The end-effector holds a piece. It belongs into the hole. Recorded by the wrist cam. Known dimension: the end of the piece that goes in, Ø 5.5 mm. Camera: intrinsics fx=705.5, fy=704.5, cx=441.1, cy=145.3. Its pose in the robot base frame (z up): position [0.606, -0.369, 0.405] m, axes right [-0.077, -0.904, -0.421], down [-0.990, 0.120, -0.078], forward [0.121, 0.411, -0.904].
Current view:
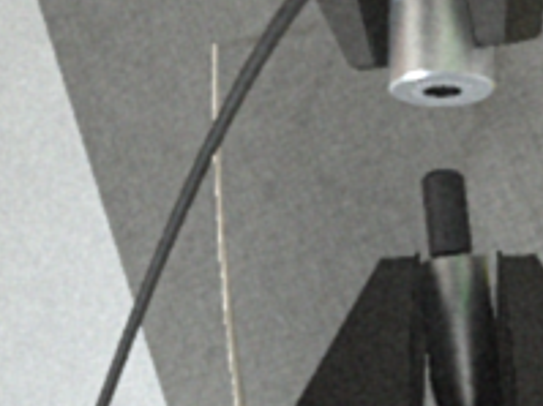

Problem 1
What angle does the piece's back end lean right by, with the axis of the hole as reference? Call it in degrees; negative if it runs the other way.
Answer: 5

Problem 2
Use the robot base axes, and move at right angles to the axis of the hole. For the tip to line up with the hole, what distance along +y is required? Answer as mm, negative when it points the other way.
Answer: 3

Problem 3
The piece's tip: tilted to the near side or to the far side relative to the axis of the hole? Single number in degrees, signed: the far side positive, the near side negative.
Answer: 1

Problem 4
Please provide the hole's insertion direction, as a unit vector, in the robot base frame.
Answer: [0.99, 0.00, -0.14]

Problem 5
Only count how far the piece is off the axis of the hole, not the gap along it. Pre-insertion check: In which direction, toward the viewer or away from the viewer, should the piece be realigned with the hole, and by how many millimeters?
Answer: Away from the viewer, 9 mm

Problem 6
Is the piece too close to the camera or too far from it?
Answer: Too close

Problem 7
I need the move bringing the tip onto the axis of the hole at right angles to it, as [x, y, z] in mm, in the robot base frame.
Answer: [-1.1, 3.4, -7.8]

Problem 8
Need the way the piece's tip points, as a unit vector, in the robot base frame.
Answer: [0.99, 0.09, -0.11]
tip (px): (441, 172)
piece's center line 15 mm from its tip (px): (455, 293)
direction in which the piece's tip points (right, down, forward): [-0.11, -0.96, 0.25]
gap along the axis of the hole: 14 mm
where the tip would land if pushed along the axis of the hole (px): (439, 70)
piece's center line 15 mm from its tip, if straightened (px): (443, 293)
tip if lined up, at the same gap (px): (444, 184)
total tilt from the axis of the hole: 5°
